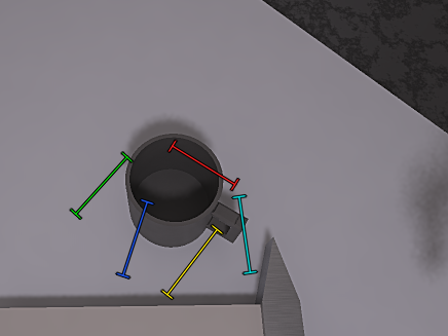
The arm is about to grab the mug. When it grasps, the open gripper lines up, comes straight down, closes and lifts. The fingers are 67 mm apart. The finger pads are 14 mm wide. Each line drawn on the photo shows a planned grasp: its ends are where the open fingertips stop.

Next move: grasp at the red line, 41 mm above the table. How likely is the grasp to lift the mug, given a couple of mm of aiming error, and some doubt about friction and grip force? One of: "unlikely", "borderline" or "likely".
unlikely
